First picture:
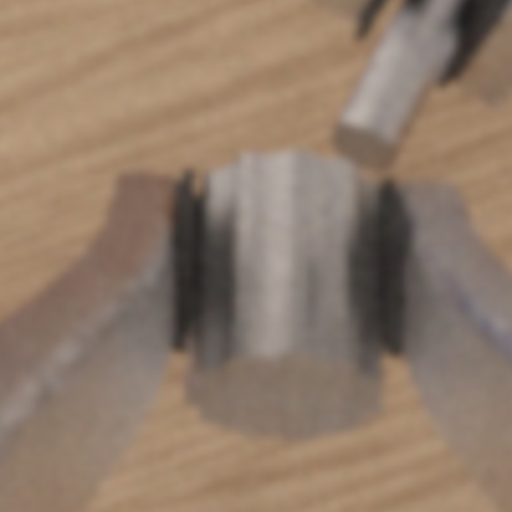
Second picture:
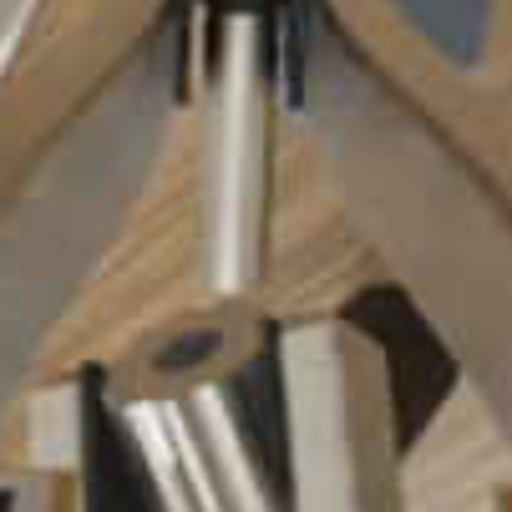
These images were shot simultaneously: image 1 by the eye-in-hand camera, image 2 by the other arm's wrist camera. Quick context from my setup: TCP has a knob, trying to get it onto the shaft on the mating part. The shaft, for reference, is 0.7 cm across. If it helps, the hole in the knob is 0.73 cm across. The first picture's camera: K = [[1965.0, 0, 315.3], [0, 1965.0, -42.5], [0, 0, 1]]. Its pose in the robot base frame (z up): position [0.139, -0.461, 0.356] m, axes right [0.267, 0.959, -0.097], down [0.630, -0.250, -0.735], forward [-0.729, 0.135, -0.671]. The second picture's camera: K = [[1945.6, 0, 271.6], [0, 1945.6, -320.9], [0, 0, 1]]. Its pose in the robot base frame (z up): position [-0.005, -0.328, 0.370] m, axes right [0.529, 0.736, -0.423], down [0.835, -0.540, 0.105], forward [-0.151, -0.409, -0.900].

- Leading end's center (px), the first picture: (289, 201)
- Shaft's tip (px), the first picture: (363, 148)
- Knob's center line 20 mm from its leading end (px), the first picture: (286, 395)
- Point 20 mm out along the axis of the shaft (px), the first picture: (279, 310)
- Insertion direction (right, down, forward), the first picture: [0.40, -0.68, 0.62]
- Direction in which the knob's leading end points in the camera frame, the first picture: [0.00, -0.79, 0.62]
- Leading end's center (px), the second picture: (188, 350)
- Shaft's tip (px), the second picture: (232, 273)
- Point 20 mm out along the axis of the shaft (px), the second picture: (224, 467)
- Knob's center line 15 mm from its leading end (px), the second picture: (244, 488)
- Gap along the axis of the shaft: 8.7 mm
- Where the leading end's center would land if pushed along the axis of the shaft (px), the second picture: (191, 266)
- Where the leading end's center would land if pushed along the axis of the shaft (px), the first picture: (324, 134)

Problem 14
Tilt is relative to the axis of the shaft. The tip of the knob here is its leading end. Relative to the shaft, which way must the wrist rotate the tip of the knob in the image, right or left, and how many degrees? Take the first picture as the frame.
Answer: Right, 23 degrees

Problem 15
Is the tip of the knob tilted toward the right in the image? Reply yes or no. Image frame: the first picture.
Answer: no

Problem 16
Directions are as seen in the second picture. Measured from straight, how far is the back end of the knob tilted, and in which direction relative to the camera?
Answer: 3°, toward the camera

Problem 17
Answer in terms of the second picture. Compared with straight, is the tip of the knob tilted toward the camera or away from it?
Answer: The tip is tilted 3° away from the camera.
